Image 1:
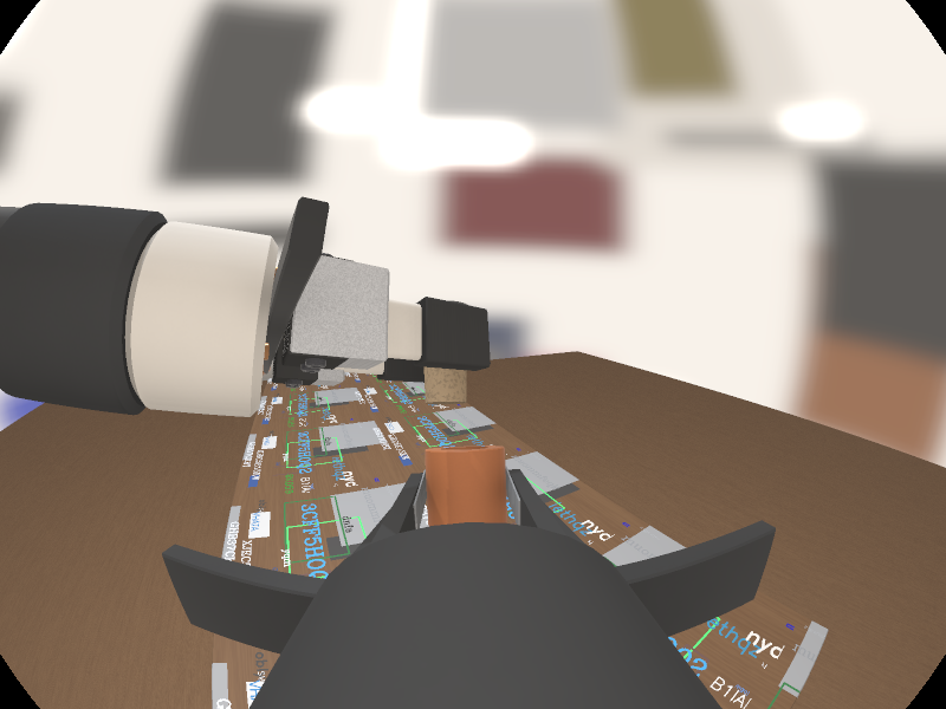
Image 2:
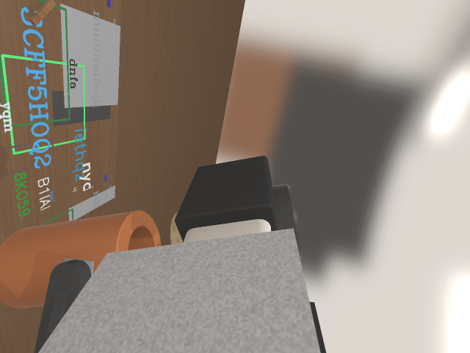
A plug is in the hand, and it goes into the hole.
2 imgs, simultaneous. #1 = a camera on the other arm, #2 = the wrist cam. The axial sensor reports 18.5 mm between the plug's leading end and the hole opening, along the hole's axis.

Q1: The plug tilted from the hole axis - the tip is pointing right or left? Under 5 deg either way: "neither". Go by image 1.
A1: neither
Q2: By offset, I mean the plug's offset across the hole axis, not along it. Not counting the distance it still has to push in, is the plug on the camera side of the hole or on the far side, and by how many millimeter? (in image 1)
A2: On the far side, 4.2 mm.
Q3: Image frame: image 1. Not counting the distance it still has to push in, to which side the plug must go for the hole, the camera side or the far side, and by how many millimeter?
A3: To the camera side, 4.2 mm.
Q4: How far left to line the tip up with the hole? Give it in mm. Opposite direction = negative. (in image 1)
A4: -6.8
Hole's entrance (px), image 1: (464, 448)
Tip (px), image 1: (445, 403)
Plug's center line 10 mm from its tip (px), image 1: (445, 378)
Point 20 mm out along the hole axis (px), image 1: (462, 398)
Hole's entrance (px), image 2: (142, 250)
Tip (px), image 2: (180, 236)
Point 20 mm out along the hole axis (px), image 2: (192, 244)
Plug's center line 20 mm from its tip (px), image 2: (236, 228)
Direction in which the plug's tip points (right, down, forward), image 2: [-0.98, 0.15, 0.11]
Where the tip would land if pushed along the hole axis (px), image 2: (131, 242)
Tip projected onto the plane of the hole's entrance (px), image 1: (447, 448)
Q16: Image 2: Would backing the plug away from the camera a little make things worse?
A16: No
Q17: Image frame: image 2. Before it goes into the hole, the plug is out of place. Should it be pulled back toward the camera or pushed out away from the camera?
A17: Pushed out
